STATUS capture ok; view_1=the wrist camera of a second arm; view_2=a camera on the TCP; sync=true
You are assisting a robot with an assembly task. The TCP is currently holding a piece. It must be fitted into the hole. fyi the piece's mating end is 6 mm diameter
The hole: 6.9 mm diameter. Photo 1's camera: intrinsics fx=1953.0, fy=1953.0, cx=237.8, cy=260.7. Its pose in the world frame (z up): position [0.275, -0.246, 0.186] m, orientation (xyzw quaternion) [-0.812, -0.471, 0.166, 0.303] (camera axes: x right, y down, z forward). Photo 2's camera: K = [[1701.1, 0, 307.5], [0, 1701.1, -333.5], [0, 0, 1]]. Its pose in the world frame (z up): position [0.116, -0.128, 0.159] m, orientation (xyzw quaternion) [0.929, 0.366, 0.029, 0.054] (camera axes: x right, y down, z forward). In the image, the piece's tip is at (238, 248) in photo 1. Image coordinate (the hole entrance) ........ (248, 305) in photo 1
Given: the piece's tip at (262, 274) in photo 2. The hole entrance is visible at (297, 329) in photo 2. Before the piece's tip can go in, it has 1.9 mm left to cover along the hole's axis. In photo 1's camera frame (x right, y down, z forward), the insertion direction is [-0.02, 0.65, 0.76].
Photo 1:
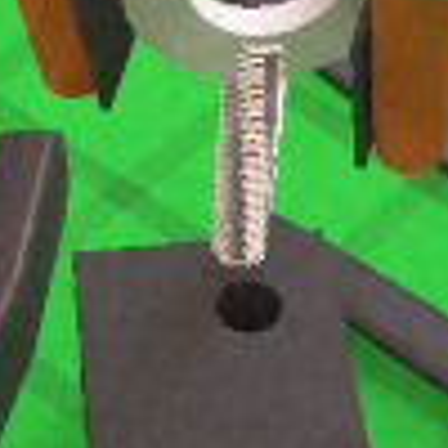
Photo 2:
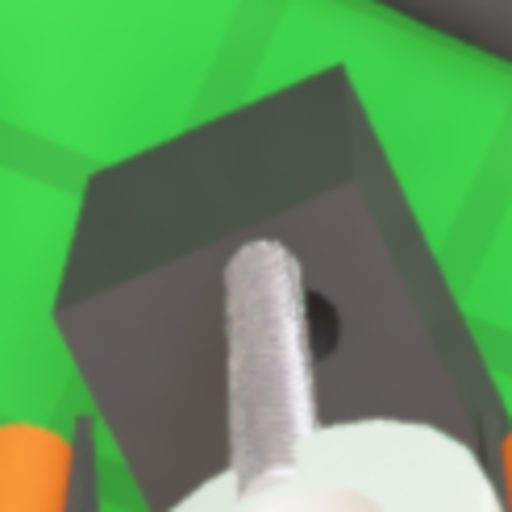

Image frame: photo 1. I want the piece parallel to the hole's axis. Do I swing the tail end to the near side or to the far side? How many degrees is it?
far side, 1°
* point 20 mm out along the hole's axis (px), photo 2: (300, 475)
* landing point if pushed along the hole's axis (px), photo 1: (237, 259)
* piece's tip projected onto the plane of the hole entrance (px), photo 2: (262, 263)

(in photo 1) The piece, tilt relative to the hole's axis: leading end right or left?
left

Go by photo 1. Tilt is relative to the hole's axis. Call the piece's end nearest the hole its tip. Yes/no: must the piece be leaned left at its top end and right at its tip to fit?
yes
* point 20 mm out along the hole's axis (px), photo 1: (252, 175)
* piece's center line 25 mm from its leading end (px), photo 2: (275, 455)
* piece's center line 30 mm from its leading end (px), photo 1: (257, 42)

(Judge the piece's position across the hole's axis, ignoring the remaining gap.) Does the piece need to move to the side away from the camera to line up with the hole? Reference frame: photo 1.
No
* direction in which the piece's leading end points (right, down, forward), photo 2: [-0.06, -0.12, 0.99]
